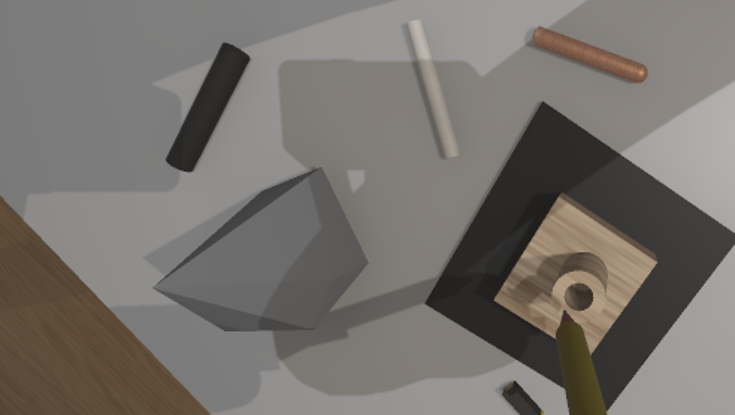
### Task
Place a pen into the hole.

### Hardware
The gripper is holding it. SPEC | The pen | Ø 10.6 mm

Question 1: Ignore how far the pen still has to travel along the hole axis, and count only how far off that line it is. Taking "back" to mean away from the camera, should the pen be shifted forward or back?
forward

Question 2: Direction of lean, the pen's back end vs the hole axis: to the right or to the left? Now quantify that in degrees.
right, 12°

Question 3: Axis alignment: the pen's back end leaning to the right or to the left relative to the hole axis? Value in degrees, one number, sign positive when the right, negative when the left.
12

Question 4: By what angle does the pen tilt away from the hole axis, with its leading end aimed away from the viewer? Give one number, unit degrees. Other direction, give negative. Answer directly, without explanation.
-3

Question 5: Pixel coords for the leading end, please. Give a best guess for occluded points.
[564, 311]

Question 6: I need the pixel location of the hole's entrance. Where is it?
[578, 297]

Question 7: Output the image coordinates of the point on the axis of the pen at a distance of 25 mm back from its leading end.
[570, 339]

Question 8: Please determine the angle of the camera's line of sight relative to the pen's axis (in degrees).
25°

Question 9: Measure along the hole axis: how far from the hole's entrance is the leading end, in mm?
18.3 mm

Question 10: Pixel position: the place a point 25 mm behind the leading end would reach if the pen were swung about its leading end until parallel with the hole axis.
[557, 333]

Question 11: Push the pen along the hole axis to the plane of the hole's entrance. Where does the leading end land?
[568, 297]
